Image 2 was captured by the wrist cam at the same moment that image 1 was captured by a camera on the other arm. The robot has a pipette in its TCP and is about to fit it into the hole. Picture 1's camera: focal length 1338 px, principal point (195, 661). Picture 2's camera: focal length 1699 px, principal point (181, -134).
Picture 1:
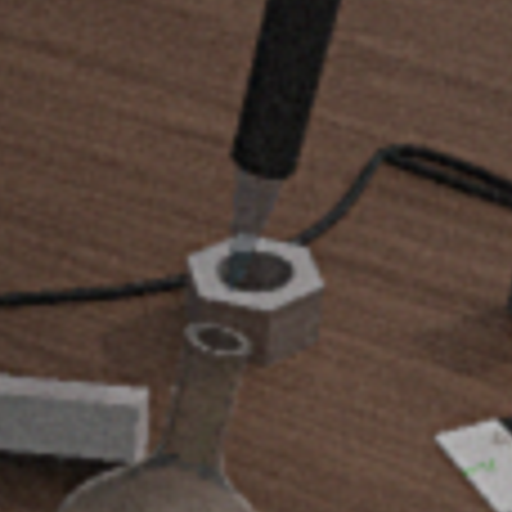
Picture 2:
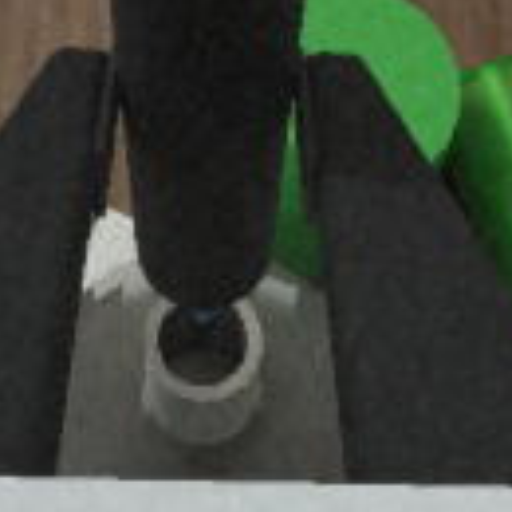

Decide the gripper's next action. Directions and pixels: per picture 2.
It's lined up and straight, so push it straight in.
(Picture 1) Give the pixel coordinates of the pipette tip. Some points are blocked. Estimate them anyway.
(231, 290)
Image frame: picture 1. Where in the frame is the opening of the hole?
(218, 339)
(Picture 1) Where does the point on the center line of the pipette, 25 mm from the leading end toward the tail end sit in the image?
(260, 173)
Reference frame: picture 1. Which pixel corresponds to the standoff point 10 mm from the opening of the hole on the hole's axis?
(229, 296)
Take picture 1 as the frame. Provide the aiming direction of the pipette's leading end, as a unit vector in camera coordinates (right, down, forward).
[-0.22, 0.76, 0.61]
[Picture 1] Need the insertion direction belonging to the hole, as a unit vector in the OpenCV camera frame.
[-0.22, 0.76, 0.61]
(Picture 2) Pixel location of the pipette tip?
(203, 314)
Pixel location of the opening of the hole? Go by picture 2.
(202, 340)
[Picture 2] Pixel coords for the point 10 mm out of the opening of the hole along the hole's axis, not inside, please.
(203, 318)
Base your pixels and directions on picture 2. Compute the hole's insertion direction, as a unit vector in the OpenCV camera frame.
[0.01, 0.49, 0.87]
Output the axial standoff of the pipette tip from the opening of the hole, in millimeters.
11.4
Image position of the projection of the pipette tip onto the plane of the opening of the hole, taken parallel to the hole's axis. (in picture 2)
(202, 339)
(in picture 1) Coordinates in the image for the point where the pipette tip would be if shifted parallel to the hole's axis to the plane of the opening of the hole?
(218, 339)
